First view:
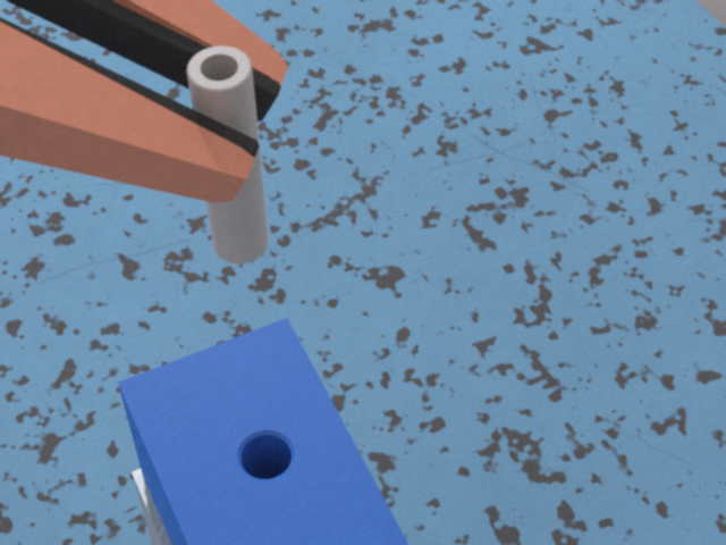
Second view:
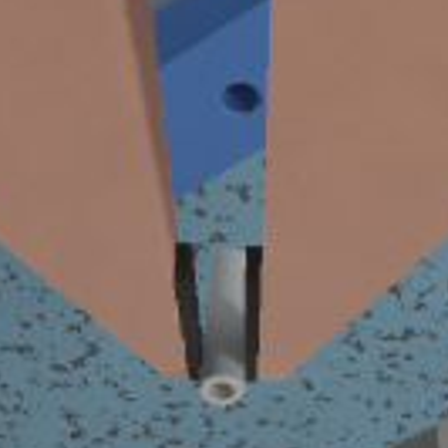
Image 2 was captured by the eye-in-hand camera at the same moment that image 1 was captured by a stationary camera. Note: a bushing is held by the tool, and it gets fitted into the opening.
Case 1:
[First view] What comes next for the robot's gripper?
It's lined up and straight, so push it straight in.
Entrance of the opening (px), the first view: (266, 455)
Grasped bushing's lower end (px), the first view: (240, 241)
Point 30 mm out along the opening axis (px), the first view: (252, 341)
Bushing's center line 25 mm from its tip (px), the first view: (222, 94)
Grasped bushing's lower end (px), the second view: (229, 263)
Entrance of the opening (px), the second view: (240, 99)
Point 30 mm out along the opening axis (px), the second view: (234, 187)
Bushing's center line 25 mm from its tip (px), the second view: (222, 371)
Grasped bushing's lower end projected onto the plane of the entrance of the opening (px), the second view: (240, 100)
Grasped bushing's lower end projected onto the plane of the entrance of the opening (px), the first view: (266, 455)
